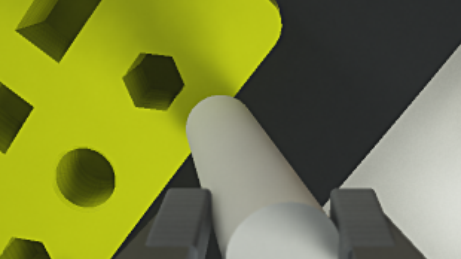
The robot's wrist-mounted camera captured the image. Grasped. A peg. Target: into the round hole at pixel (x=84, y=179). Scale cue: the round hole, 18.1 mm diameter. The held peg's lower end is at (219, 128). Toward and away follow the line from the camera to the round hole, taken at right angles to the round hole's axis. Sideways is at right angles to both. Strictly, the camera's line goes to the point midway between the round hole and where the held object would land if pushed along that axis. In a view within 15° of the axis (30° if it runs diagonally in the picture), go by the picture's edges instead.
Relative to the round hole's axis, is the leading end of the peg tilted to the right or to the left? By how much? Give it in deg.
9° left
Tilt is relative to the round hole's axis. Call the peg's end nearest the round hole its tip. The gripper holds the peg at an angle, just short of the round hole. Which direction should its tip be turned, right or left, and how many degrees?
Right, 9 degrees
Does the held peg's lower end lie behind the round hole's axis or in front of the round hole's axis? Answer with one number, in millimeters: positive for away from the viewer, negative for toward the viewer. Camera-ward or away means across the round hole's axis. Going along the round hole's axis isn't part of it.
-35.2
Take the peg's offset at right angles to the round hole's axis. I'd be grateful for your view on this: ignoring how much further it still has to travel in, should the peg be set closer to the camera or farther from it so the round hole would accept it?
farther
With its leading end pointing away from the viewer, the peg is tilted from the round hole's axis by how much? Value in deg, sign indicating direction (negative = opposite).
6
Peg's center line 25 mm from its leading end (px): (233, 155)
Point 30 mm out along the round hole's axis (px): (52, 220)
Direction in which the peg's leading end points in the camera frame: [-0.20, -0.31, 0.93]
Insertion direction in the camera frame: [0.00, -0.32, 0.95]
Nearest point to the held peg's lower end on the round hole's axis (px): (78, 186)
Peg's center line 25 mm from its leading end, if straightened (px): (211, 156)
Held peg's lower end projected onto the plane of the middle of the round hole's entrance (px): (221, 123)
